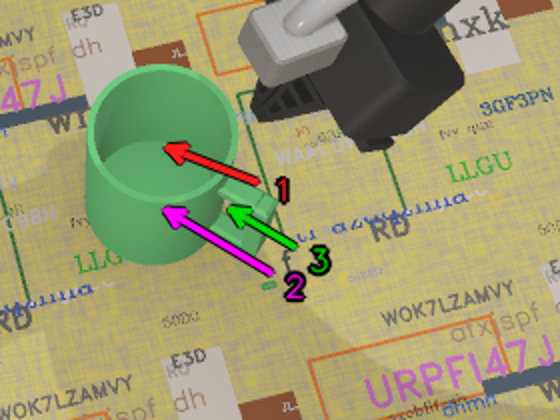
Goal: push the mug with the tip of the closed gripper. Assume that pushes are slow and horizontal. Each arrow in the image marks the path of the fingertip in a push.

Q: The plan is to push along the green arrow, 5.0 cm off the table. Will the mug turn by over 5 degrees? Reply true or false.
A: false
